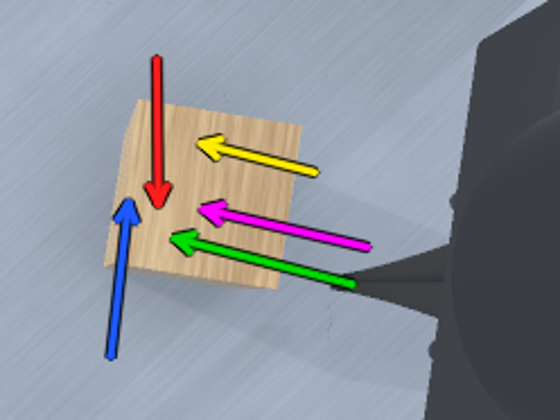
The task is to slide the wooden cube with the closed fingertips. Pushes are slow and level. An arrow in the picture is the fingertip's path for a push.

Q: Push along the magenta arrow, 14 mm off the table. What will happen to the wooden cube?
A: It slides along with almost no turn.
